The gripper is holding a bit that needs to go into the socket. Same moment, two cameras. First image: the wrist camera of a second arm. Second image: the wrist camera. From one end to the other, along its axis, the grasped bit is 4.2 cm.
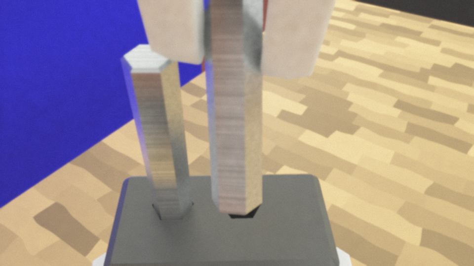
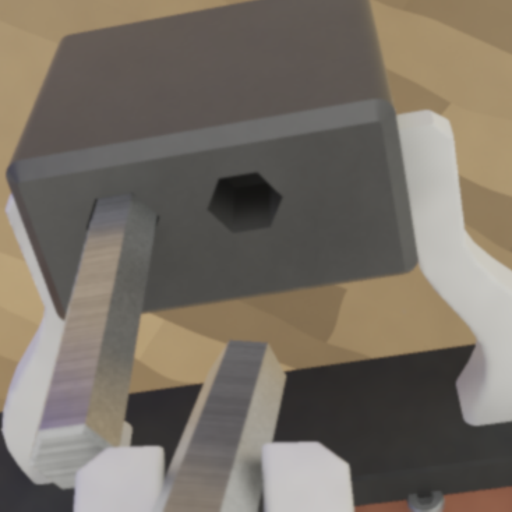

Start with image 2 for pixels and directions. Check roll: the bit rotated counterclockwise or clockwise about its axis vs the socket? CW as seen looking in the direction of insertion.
clockwise

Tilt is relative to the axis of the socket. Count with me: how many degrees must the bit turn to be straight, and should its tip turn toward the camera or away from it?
21 degrees, toward the camera.

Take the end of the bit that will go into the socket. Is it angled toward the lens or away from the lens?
Away from the lens

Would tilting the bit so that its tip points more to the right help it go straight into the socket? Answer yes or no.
no

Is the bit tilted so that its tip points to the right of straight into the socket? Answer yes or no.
yes

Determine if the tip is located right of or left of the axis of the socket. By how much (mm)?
right, 0.8 mm

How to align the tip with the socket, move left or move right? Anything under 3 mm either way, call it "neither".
neither

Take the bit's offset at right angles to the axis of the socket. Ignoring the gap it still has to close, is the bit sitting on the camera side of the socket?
No

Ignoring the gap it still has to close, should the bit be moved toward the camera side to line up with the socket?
Yes
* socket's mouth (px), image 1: (241, 203)
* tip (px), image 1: (236, 203)
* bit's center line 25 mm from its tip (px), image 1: (232, 32)
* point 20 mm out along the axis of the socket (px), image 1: (244, 128)
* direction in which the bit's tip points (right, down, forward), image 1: [0.02, 0.93, 0.37]
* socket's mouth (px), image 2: (244, 203)
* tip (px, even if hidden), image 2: (248, 371)
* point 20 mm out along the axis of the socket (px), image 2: (240, 326)
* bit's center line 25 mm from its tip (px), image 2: (209, 493)
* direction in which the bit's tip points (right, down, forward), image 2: [0.12, -0.15, 0.98]
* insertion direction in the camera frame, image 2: [0.02, -0.49, 0.87]
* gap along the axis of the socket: 14.3 mm
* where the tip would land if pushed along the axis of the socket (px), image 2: (250, 282)
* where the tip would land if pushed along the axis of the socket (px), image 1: (235, 251)
